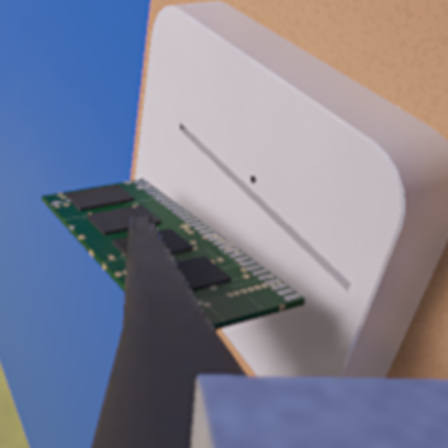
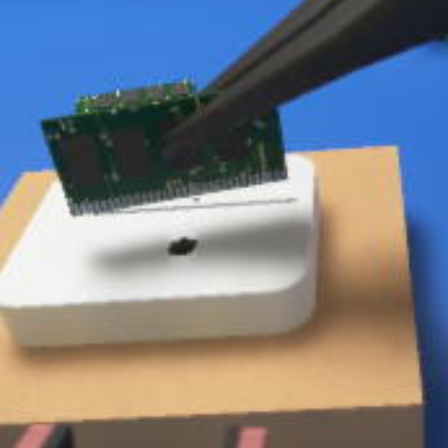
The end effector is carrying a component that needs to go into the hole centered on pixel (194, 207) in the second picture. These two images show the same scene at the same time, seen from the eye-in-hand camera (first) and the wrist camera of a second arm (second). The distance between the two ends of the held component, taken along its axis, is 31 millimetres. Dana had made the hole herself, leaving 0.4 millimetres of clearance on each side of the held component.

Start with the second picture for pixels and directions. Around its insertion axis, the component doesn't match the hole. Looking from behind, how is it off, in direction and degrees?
Counter-clockwise by 12°
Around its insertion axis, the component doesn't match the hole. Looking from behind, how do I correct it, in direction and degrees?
Clockwise by 12°
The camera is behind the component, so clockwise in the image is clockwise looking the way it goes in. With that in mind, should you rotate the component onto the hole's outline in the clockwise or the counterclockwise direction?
Rotate it in the clockwise direction.
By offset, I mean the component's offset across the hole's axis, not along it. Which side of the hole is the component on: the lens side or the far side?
the lens side
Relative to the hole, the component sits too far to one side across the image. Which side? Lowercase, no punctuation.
left
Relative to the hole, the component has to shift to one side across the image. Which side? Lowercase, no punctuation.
right
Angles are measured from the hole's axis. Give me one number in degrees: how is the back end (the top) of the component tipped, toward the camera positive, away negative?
-2°
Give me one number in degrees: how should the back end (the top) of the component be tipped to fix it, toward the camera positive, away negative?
+2°
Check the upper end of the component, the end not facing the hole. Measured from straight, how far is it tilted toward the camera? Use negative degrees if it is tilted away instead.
-2°
